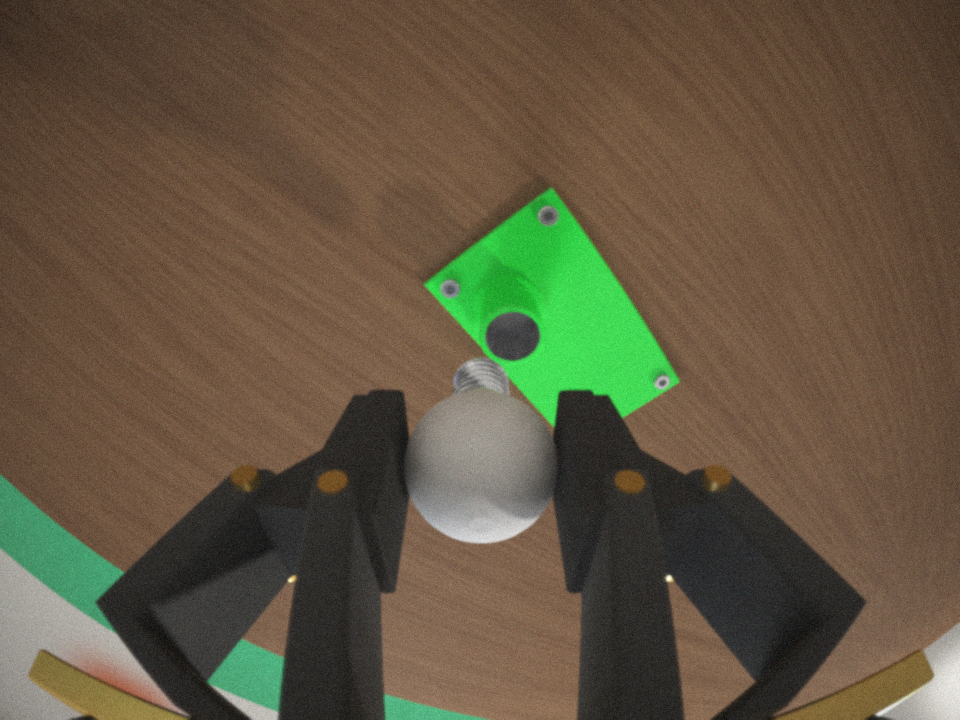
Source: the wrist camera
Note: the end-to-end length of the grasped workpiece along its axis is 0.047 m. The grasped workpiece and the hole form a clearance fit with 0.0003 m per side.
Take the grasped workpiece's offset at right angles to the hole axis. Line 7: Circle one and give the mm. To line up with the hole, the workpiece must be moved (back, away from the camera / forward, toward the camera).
Forward, toward the camera, 7.6 mm
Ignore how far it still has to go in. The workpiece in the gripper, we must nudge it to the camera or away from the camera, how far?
To the camera, 7.6 mm.
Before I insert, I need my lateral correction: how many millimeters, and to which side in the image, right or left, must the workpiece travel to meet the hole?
8.8 mm, right
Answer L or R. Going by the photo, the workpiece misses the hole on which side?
L
